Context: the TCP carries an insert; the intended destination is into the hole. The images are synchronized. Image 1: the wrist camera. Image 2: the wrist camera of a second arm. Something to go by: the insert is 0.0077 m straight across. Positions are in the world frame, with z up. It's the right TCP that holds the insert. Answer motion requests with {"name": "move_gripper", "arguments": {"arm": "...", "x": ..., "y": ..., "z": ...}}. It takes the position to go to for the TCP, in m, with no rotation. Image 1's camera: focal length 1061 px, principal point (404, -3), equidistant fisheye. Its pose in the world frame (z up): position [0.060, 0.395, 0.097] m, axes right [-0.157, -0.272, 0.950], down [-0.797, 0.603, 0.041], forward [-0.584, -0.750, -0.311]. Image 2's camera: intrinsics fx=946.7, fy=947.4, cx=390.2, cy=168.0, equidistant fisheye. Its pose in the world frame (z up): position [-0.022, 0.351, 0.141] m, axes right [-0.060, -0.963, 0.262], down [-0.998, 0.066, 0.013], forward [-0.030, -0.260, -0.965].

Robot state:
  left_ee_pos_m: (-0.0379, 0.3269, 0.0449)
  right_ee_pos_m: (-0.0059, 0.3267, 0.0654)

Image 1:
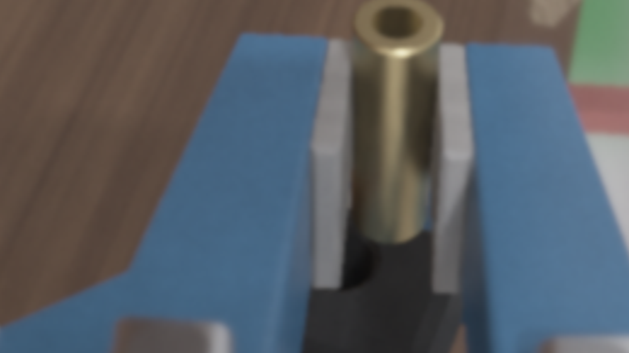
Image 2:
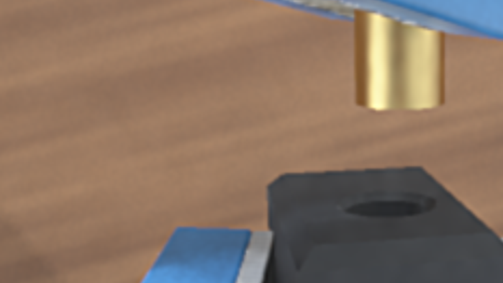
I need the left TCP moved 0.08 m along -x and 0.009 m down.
{"name": "move_gripper", "arguments": {"arm": "left", "x": -0.1179, "y": 0.3269, "z": 0.0359}}

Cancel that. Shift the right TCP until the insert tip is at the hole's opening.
{"name": "move_gripper", "arguments": {"arm": "right", "x": -0.0149, "y": 0.3264, "z": 0.0578}}
